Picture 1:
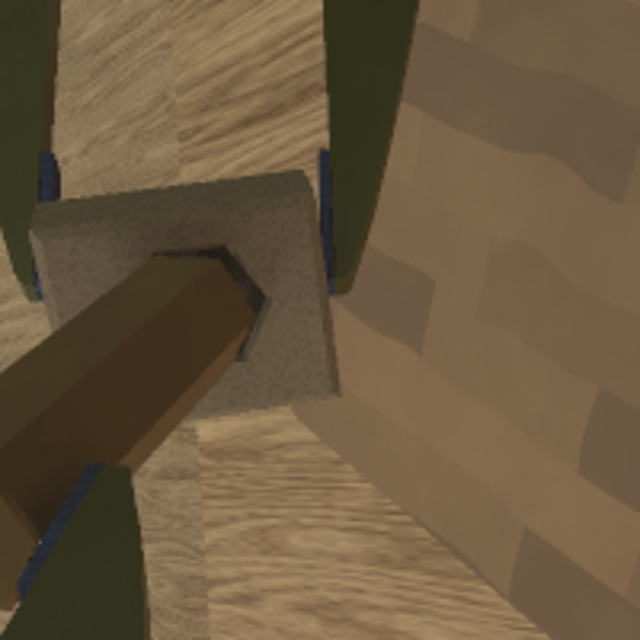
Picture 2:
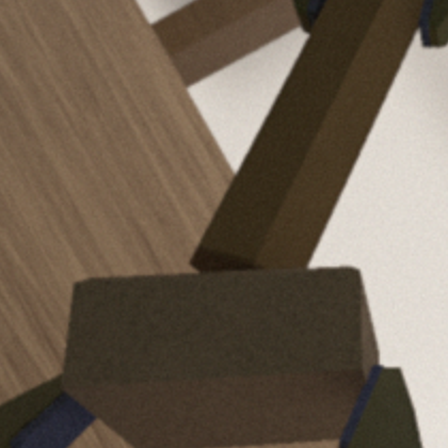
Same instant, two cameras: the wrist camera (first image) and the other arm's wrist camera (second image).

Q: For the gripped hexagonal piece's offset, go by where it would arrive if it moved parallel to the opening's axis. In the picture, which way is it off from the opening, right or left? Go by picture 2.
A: right
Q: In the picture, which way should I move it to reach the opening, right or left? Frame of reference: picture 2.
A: left
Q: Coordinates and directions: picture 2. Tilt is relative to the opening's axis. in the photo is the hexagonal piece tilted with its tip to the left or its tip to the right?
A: left
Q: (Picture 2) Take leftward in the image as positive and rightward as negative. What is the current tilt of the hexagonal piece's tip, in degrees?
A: 21°
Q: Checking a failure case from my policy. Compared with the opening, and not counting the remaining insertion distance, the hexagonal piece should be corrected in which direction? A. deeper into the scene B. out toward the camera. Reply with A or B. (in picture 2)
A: A
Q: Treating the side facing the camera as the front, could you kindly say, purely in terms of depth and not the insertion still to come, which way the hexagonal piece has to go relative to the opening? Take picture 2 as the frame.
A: Toward the back
